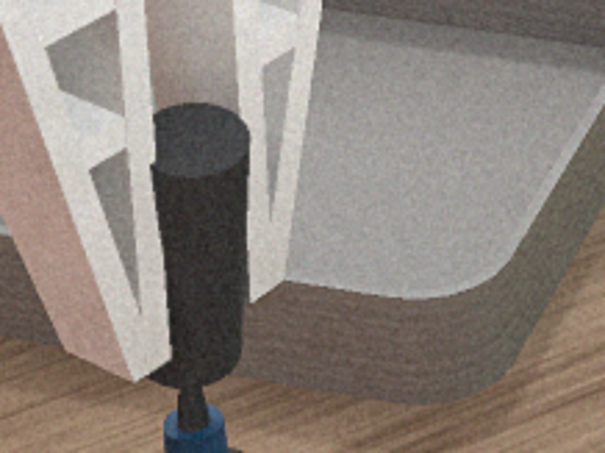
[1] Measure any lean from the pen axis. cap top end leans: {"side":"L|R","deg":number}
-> {"side":"R","deg":5}
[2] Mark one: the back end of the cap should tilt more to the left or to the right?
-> left
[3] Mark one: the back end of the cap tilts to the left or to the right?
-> right
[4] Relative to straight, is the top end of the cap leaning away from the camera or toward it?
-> It leans 11 degrees toward the camera.
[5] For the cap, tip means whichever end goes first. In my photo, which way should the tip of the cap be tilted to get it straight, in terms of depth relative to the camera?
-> Toward the camera
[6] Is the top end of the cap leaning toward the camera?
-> Yes
